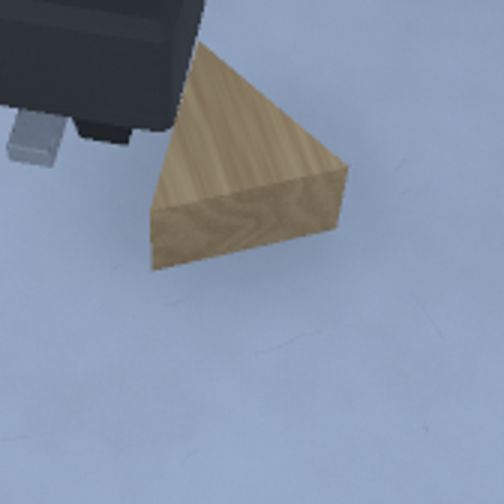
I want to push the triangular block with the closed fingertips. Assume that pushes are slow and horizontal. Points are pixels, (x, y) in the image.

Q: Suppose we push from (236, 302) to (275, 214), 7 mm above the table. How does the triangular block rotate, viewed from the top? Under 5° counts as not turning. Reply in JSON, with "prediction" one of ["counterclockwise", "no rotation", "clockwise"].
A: {"prediction": "counterclockwise"}
